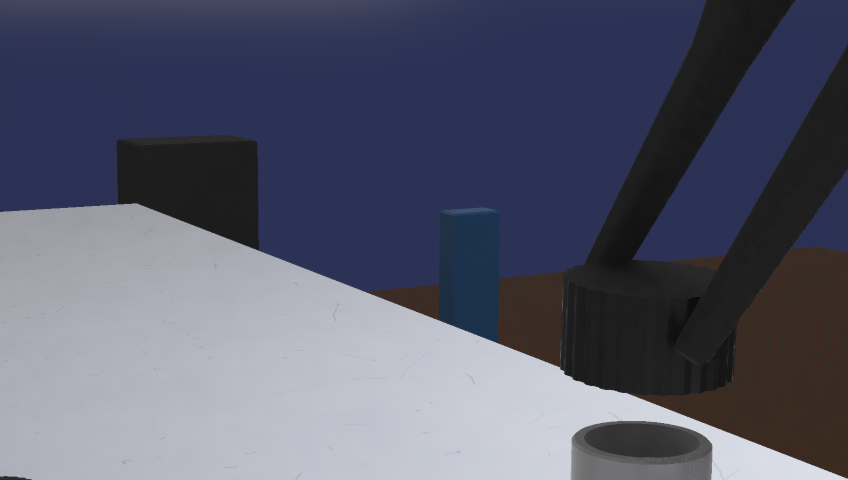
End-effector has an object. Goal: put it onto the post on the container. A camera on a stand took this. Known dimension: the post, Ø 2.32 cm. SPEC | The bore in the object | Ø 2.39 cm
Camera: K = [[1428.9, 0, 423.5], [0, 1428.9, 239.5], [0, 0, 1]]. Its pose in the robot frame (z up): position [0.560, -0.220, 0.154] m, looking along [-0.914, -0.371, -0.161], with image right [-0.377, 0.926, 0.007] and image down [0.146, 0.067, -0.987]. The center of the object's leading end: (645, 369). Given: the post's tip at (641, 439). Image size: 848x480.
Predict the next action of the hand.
It's lined up and straight, so guide it straight on.
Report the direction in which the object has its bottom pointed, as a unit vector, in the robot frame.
[-0.03, -0.02, -1.00]
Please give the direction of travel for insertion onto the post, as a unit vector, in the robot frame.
[0.00, 0.00, -1.00]
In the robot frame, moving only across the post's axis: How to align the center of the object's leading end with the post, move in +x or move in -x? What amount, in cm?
0.0 cm
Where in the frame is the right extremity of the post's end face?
(709, 443)
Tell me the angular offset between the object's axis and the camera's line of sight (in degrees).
74°
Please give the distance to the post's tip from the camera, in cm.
24.2 cm
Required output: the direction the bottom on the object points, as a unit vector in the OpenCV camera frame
[-0.02, 0.98, 0.20]
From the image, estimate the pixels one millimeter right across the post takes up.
6.1
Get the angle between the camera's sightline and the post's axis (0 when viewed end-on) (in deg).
73°
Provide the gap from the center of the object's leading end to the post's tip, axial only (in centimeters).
1.2 cm
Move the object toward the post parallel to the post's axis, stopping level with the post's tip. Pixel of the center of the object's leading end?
(643, 440)
